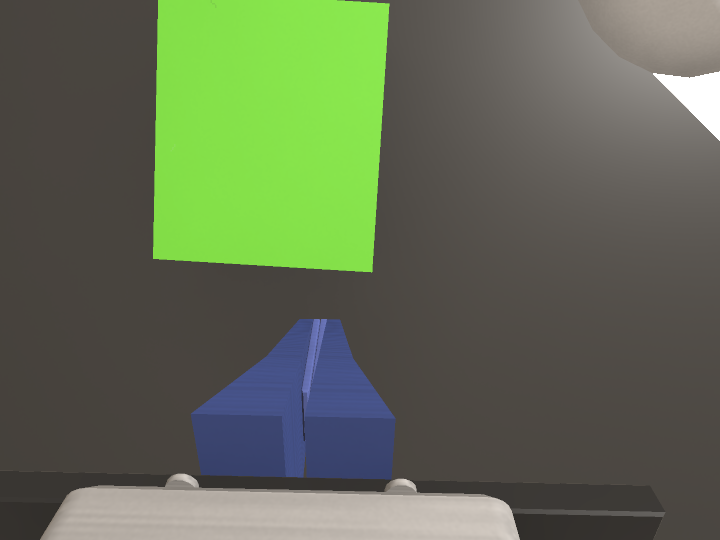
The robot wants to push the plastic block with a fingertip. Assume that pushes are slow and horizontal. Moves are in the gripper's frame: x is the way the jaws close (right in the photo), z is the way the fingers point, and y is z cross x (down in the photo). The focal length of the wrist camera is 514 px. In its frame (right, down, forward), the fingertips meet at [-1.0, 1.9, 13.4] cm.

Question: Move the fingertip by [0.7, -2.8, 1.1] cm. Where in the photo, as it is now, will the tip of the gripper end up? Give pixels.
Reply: [350, 225]

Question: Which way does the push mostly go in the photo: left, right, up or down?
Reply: up

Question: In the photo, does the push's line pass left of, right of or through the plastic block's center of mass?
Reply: Right of it

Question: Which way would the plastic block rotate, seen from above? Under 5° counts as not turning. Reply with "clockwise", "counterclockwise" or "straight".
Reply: counterclockwise
